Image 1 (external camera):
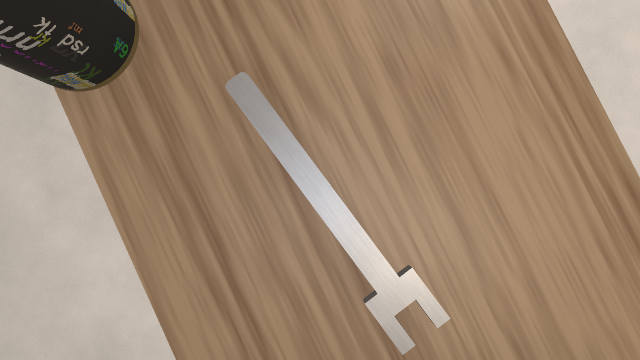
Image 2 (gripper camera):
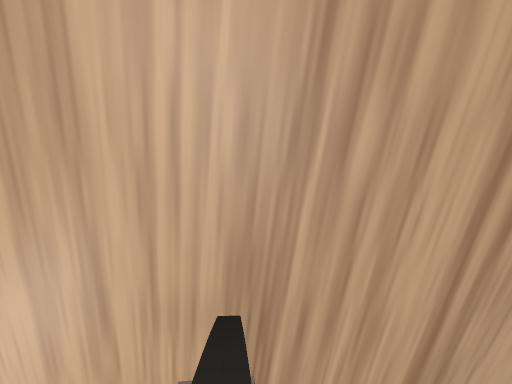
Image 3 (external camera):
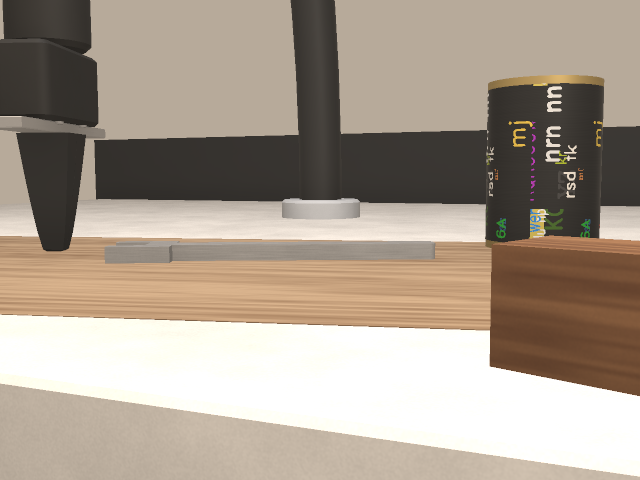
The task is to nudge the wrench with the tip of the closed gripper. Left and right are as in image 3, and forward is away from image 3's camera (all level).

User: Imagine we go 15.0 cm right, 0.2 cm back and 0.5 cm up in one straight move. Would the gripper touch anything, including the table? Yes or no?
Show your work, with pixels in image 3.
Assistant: Path of the gripper's tip: (56, 250) to (305, 241)
Height above the table: 0.4 cm to 0.9 cm
After 3.0 cm, a finger hits the wrench at (118, 241).
Answer: Yes
